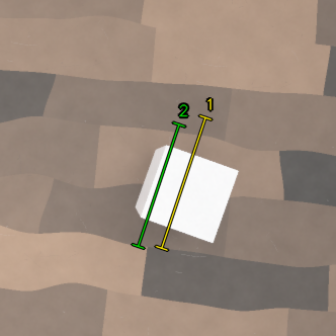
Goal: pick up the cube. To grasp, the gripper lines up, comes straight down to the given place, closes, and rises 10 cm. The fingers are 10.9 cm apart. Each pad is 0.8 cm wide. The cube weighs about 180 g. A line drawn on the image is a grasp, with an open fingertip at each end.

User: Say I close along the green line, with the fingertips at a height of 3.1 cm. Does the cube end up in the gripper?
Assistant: Yes
